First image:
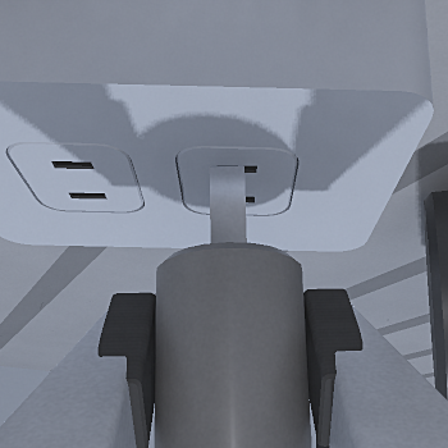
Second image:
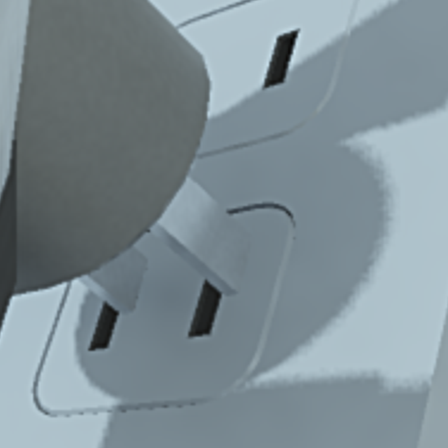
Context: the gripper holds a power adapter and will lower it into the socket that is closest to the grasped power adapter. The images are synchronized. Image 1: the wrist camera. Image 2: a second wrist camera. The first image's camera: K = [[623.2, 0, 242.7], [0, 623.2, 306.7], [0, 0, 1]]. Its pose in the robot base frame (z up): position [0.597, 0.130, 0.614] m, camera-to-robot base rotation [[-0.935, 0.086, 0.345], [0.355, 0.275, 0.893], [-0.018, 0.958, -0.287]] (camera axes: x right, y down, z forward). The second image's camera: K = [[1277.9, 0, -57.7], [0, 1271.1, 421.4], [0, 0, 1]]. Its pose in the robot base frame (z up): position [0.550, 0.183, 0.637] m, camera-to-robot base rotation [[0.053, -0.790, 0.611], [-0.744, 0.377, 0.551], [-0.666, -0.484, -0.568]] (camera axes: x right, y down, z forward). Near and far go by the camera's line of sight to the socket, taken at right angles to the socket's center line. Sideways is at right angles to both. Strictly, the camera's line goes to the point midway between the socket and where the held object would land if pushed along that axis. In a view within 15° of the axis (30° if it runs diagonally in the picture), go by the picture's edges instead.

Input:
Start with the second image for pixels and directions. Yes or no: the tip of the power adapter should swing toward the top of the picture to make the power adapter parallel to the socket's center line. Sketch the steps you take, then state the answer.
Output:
Tip at (187, 278)
20 mm back along its center line: (54, 165)
If it were straight, that would be at (61, 155)
The difference has a component of 11.7 px toward the bottom of the picture
At about 11.51 px/mm, that's 11.7 / 11.51 = 1.0 mm
Its back end leans asin(1.0 / 20) = 3° that way, so its tip points toward the top of the picture
Answer: no
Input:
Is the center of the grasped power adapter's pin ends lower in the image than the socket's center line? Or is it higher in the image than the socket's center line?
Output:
higher
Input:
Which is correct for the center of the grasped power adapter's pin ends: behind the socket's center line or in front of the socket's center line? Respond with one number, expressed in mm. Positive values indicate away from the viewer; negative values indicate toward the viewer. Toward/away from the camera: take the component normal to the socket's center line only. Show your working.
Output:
The second image: tip at (187, 278), socket at (156, 311)
The first image: tip at (227, 182), socket at (236, 184)
Let g be the gap along the axis, d the offset away from the second image's camera, and s the offset downward in the second image
s ≈ -4.4 mm
In the second image it looks 0.0 mm out along the axis: 0.78 g + 0.63 d + 0.01 s = 0.0
In the first image it looks -1.8 mm across the axis (right is positive): -0.64 d + 0.77 s = -1.8
Solving: g = 2.1 mm, d = -2.5 mm
Answer: -2.5
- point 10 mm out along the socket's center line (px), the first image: (235, 231)
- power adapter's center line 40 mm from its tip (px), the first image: (232, 392)
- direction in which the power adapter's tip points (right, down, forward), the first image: [-0.03, -0.96, 0.26]
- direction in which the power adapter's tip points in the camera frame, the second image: [0.70, 0.44, 0.56]
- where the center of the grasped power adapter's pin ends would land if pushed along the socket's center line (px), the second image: (199, 290)
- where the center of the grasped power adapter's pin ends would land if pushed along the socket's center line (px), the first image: (227, 172)
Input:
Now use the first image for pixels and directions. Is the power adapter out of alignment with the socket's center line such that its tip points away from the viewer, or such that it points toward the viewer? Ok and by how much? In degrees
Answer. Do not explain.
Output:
toward, 1 degree
